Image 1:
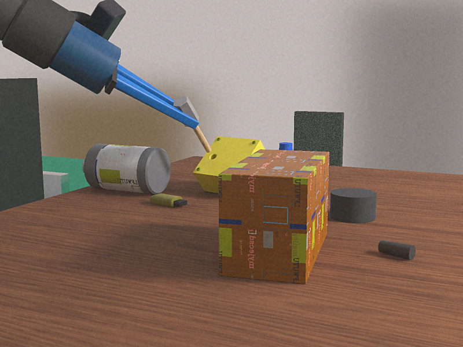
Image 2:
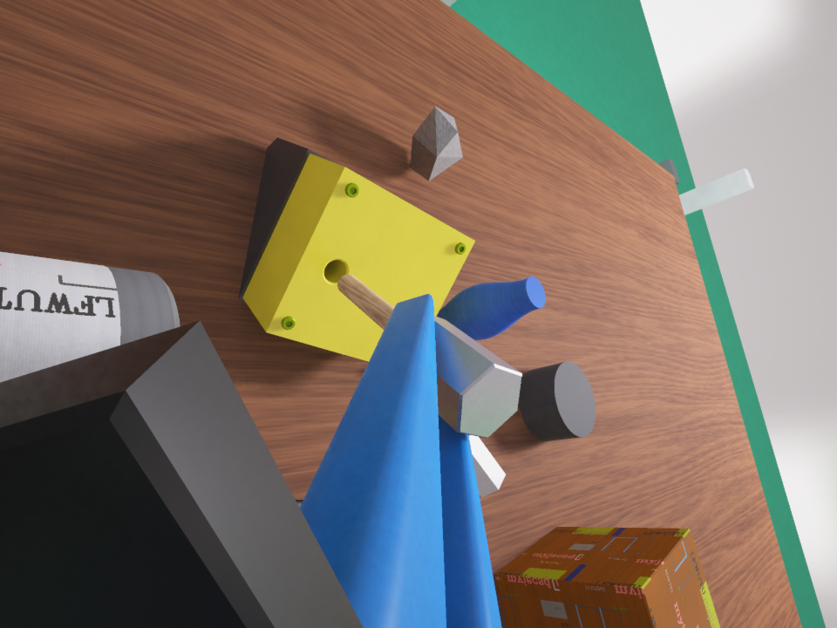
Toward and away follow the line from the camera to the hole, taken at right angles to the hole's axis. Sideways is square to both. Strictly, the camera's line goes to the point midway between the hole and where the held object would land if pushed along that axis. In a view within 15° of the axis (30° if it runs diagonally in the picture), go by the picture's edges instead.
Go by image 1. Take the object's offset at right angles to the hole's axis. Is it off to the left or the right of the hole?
left
